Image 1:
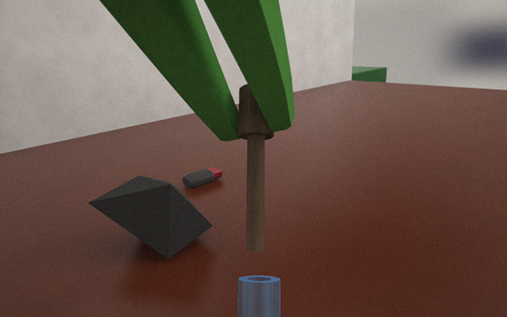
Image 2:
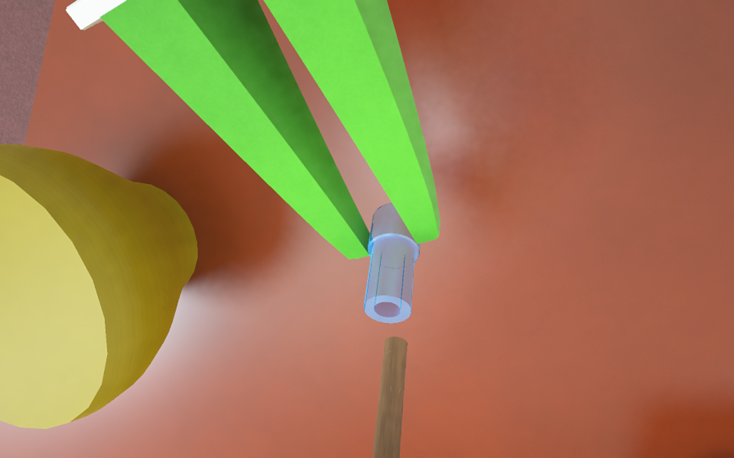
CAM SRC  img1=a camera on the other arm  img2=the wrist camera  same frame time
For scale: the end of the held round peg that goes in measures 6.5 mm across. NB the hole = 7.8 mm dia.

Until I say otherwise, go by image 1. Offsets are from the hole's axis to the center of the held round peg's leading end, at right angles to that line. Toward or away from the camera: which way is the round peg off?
Away from the camera
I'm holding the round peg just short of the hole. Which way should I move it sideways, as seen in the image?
Right.
